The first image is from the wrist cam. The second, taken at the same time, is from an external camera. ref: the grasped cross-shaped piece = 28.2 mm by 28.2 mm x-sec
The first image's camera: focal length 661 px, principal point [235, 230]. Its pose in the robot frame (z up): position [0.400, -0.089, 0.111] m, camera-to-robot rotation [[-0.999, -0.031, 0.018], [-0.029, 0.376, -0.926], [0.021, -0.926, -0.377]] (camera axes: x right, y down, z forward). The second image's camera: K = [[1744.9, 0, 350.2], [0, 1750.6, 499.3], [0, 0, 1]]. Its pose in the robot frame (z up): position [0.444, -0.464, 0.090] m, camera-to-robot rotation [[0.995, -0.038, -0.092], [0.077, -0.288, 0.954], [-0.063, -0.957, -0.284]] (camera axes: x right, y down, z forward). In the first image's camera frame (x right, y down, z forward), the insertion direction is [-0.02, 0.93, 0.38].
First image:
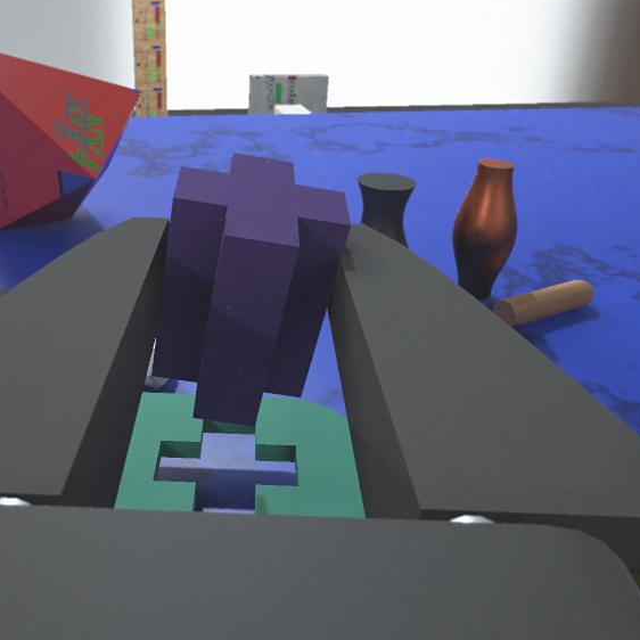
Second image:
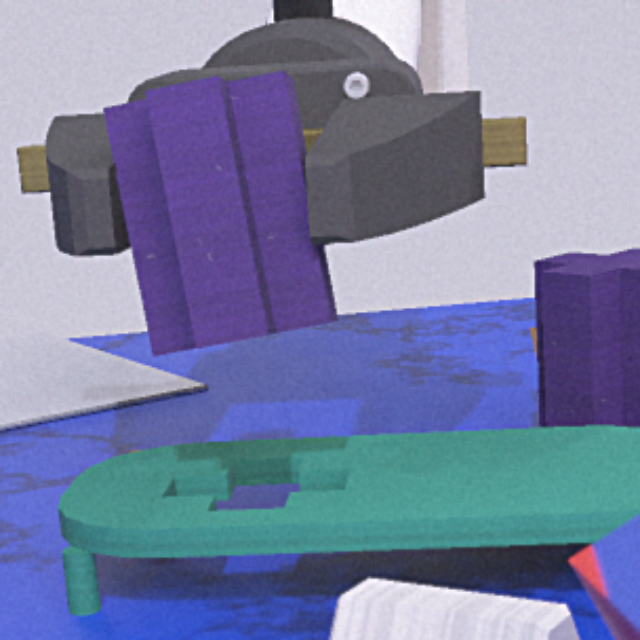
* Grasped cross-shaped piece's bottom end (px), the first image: [228, 366]
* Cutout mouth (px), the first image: [226, 462]
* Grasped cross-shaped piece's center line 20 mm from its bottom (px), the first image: [244, 283]
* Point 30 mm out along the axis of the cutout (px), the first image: [229, 336]
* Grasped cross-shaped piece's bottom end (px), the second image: [247, 338]
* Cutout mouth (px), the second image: [257, 482]
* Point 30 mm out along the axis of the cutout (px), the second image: [242, 297]
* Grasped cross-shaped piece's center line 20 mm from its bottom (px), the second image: [222, 211]
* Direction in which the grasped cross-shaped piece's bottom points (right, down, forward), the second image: [0.19, 0.98, 0.11]
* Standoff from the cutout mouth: 23.5 mm
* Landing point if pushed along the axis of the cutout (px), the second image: [258, 482]
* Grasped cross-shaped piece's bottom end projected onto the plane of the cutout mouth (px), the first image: [226, 462]

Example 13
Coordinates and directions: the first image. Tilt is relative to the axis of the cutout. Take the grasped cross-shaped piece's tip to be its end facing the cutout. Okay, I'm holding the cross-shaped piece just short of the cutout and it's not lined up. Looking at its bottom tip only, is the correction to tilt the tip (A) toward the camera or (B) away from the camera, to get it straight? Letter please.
A

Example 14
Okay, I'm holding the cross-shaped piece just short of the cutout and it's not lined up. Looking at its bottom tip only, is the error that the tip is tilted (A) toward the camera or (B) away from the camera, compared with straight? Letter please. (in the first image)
B

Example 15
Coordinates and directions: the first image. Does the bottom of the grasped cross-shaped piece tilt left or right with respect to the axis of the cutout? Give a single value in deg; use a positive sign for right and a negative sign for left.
-8

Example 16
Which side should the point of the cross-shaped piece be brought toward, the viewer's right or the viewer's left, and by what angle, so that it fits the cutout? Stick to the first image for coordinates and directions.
The viewer's right, 8°

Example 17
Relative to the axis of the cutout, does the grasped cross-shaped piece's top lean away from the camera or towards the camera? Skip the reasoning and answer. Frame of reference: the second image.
Away

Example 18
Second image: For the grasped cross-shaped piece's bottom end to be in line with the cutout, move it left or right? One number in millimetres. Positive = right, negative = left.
-0.2
